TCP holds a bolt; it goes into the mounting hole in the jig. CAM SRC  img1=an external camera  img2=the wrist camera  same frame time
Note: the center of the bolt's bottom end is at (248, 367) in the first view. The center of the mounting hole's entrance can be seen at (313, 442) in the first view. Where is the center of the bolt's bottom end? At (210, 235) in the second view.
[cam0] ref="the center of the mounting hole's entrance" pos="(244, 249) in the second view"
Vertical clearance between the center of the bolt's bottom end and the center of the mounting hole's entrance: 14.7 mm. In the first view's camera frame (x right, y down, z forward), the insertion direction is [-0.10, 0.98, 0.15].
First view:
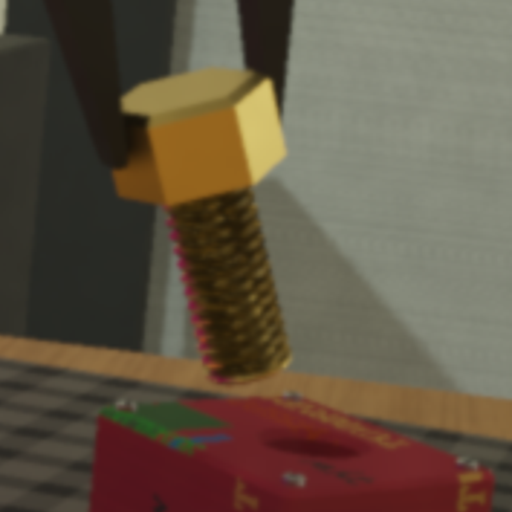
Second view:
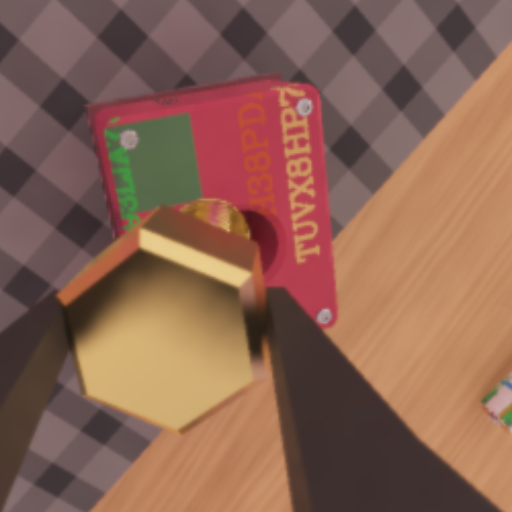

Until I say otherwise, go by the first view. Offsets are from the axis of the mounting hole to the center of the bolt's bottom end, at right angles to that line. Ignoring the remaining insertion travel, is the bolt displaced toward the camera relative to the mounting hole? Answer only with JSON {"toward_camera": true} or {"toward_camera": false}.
{"toward_camera": false}
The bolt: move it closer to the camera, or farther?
Closer
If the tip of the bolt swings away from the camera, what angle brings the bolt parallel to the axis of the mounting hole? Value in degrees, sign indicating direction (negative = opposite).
-11
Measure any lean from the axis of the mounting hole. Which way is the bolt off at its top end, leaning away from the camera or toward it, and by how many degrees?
Toward the camera, 11°
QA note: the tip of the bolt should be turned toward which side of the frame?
Left
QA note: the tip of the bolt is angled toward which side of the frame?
Right
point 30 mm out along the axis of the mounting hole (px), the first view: (328, 306)
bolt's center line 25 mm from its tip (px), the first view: (222, 260)
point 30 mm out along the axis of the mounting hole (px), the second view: (280, 284)
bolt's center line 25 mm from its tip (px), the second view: (195, 267)
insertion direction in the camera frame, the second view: [-0.26, -0.33, 0.91]
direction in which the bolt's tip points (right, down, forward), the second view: [0.11, -0.34, 0.93]
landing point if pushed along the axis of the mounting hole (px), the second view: (197, 221)
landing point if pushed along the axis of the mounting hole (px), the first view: (241, 433)
